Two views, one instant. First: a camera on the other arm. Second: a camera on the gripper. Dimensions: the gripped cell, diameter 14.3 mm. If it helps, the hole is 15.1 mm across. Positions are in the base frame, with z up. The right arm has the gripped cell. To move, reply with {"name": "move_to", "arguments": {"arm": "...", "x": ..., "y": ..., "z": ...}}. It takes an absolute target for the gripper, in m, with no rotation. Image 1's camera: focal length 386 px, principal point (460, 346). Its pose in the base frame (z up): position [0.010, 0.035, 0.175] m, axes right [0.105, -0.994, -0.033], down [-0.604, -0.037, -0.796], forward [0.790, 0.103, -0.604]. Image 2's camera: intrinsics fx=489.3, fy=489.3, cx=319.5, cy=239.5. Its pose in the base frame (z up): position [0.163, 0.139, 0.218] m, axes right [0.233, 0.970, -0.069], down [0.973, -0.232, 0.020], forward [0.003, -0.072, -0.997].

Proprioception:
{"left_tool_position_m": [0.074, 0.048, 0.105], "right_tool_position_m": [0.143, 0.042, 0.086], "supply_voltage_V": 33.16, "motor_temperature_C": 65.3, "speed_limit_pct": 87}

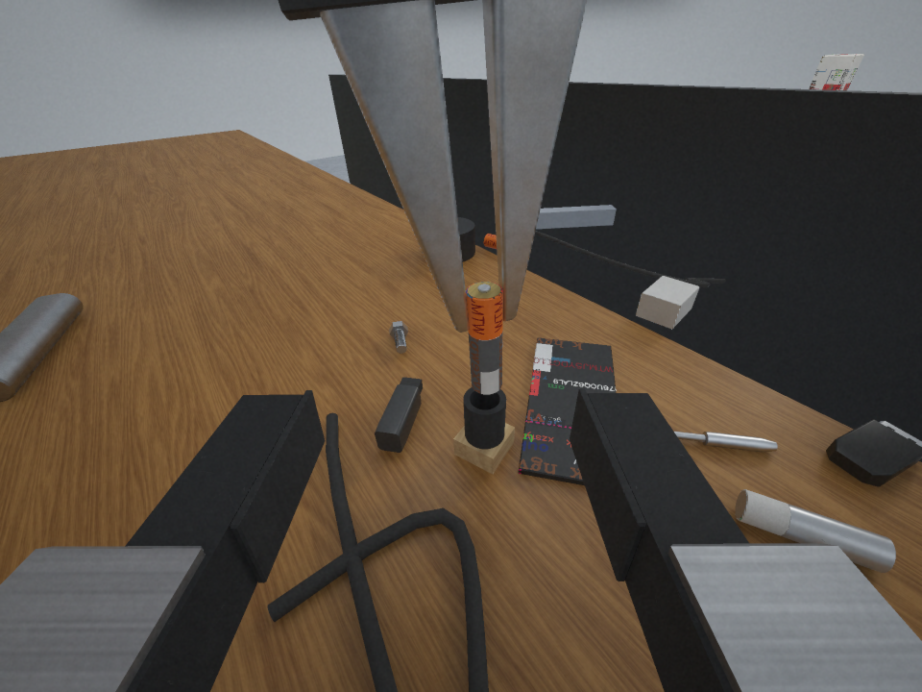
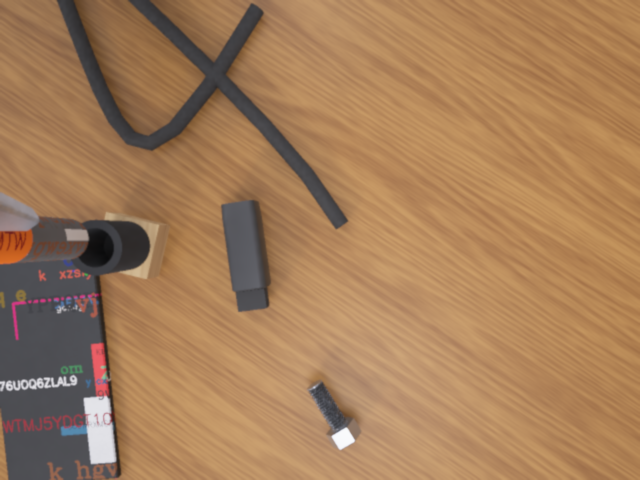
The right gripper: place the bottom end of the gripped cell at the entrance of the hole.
{"name": "move_to", "arguments": {"arm": "right", "x": 0.147, "y": 0.043, "z": 0.073}}
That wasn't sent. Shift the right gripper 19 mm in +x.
{"name": "move_to", "arguments": {"arm": "right", "x": 0.162, "y": 0.042, "z": 0.086}}
